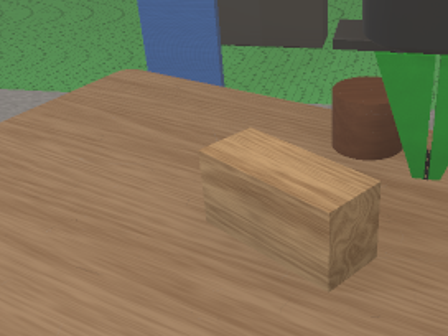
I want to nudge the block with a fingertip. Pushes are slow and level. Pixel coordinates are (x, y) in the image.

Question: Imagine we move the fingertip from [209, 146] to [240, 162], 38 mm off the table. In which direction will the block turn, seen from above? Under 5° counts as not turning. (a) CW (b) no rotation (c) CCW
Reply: b

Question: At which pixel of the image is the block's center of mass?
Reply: [286, 203]

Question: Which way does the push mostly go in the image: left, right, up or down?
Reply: right
